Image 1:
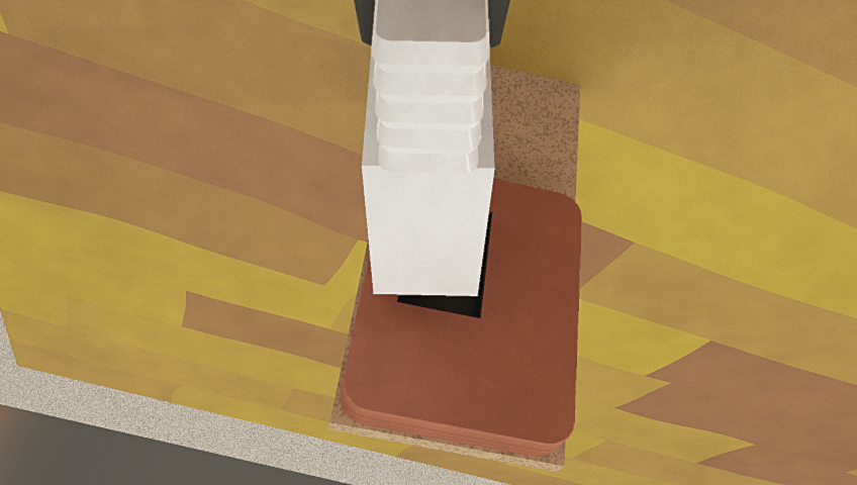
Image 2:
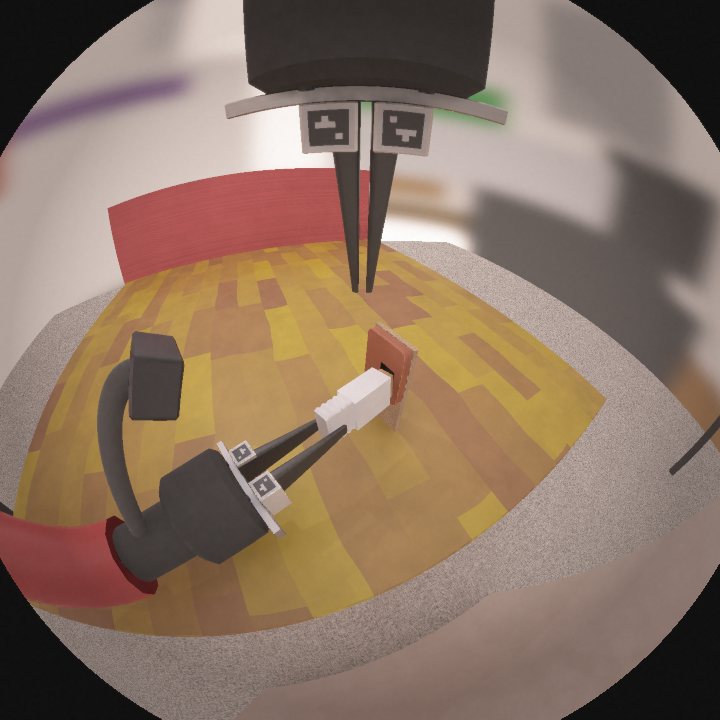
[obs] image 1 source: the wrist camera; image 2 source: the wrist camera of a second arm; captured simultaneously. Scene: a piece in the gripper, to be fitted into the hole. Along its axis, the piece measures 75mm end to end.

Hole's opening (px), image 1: [446, 254]
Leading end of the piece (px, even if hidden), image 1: [426, 249]
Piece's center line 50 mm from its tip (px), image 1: [429, 89]
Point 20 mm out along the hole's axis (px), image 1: [464, 208]
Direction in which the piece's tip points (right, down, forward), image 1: [-0.01, 0.55, 0.83]
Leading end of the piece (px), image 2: [386, 382]
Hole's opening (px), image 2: [385, 378]
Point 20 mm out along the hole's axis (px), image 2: [368, 387]
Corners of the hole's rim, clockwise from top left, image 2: [381, 361], [394, 373], [389, 395], [378, 383]
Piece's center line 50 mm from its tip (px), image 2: [346, 412]
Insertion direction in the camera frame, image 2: [0.81, -0.33, 0.49]
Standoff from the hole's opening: 3.1 mm
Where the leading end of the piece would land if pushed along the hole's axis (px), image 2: [389, 380]
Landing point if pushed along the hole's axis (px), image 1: [424, 256]
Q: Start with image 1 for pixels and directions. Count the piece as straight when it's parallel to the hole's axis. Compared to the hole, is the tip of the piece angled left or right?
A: Right.
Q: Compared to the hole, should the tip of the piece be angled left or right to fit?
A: Left.
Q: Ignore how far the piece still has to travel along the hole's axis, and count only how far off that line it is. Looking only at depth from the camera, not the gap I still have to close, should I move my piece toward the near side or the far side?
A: Toward the far side.
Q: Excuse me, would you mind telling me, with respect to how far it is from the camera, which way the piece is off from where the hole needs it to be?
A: Too near the camera
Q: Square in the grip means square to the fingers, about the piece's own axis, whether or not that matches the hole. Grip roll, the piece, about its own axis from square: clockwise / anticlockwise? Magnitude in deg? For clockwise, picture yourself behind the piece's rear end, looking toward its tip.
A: 0°
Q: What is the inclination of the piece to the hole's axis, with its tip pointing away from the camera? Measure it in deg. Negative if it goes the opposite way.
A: -1
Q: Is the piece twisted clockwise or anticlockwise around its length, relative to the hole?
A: Anticlockwise
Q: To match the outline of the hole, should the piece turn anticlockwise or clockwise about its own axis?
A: Clockwise
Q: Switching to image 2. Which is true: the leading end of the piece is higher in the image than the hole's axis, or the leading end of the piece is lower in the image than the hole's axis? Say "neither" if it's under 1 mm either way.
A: Lower
